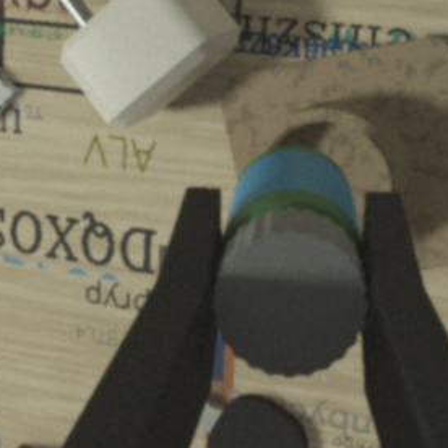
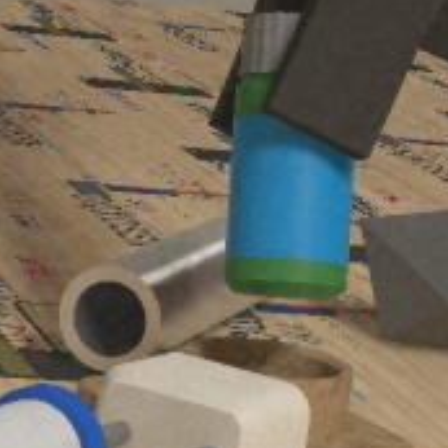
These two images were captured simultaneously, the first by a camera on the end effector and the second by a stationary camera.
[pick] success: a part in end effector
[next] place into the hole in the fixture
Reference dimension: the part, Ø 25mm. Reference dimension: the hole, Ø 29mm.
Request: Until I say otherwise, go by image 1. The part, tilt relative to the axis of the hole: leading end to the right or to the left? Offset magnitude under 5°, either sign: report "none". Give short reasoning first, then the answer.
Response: Leading end at (292, 201)
50 mm back along its center line: (290, 291)
If it were straight, that would be at (206, 278)
The difference has a component of 80.5 px to the right
At about 5.98 px/mm, that's 80.5 / 5.98 = 13.5 mm
Its tail end leans asin(13.5 / 50) = 16° that way, so its leading end points to the left
=> left
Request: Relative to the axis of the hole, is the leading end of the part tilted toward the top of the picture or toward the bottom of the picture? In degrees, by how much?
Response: 2° up
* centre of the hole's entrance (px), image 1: (325, 186)
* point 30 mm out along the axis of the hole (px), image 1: (287, 223)
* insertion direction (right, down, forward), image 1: [0.27, -0.13, 0.95]
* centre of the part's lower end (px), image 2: (284, 295)
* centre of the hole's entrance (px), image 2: (268, 358)
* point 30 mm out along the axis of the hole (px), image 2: (289, 215)
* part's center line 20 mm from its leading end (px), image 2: (290, 197)
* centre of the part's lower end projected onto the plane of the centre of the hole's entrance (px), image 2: (274, 363)
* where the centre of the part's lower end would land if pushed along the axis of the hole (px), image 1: (310, 185)
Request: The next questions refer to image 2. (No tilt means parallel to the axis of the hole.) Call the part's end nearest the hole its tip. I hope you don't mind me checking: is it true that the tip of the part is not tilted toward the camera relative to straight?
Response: No
